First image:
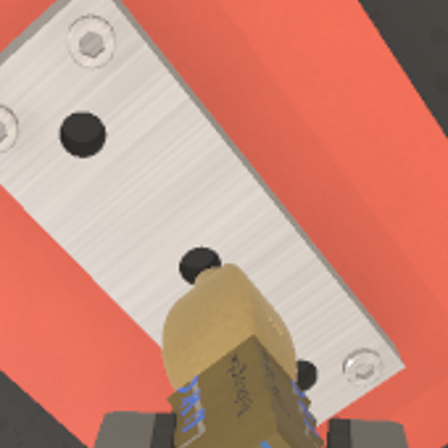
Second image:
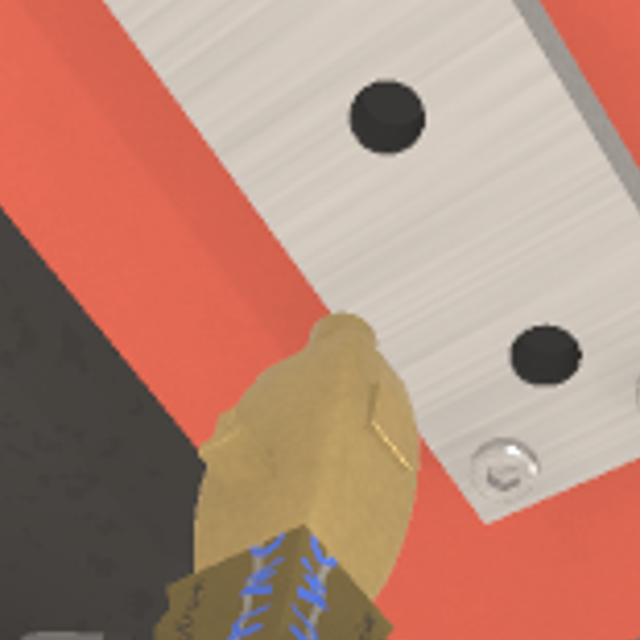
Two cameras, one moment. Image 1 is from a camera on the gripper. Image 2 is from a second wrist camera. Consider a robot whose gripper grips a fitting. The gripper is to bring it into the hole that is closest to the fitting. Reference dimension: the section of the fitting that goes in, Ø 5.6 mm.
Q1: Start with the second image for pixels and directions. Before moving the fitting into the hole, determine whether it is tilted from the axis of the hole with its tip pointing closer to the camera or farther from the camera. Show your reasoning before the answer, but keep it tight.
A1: Tip at (343, 339)
30 mm back along its center line: (282, 593)
If it were straight, that would be at (272, 565)
The difference has a component of 23.7 px farther from the camera
At about 10.97 px/mm, that's 23.7 / 10.97 = 2.2 mm
Its tail end leans asin(2.2 / 30) = 4° that way, so its tip points closer to the camera
Answer: closer

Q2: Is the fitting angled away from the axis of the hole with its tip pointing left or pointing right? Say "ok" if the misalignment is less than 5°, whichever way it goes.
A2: ok

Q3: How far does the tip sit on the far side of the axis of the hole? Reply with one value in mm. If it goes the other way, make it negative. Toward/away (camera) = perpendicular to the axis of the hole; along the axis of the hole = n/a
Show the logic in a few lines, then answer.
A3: The second image: tip at (343, 339), hole at (386, 118)
The first image: tip at (214, 286), hole at (200, 266)
Let g be the gap along the axis, d the offset away from the second image's camera, and s the offset to the right in the second image
s ≈ 2.4 mm
In the second image it looks 17.0 mm out along the axis: 0.42 g + 0.91 d - 0.02 s = 17.0
In the first image it looks 2.9 mm out along the axis: 0.46 g - 0.81 d - 0.37 s = 2.9
Solving: g = 22.7 mm, d = 8.2 mm
Answer: 8.2

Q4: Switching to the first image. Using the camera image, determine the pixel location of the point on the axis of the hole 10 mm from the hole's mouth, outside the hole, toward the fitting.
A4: (207, 297)

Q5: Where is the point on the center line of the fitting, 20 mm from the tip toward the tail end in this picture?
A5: (228, 353)

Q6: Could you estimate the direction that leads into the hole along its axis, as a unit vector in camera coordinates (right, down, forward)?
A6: [-0.09, -0.61, 0.78]

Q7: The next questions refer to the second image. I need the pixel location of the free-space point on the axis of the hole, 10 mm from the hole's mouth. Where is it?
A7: (369, 169)

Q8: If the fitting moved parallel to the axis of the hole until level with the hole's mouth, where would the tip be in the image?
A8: (384, 209)

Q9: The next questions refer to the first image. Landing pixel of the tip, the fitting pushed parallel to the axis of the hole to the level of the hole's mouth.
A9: (196, 215)

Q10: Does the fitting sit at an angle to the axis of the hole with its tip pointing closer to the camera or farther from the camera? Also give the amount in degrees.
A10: 5° farther

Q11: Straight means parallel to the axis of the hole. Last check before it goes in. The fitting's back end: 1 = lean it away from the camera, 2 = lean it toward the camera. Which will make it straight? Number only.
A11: 1
